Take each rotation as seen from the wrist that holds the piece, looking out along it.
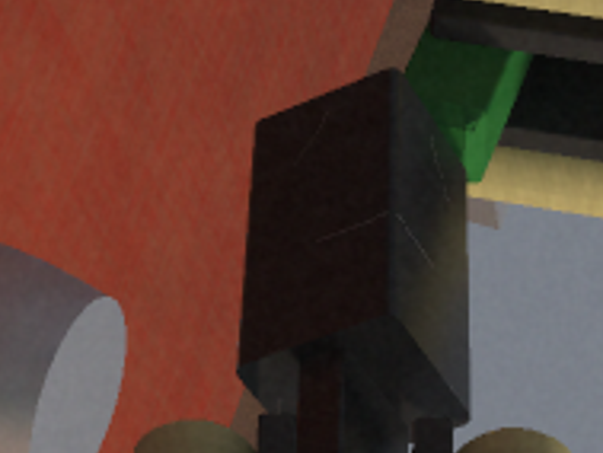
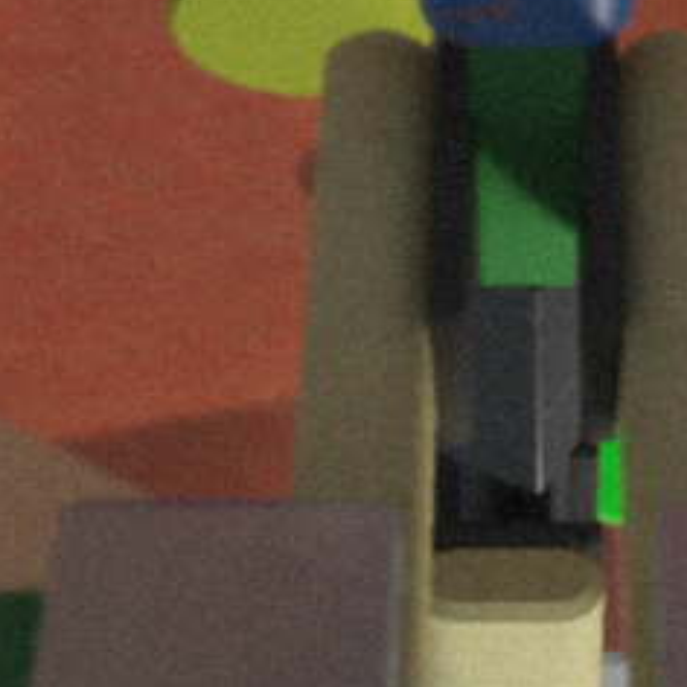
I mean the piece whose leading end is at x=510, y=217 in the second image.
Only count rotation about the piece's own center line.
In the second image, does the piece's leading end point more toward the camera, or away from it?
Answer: Toward

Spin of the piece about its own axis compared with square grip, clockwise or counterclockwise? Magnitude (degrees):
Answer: Counterclockwise, 29 degrees

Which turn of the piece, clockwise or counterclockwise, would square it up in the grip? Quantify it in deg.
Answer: Clockwise, 29 degrees
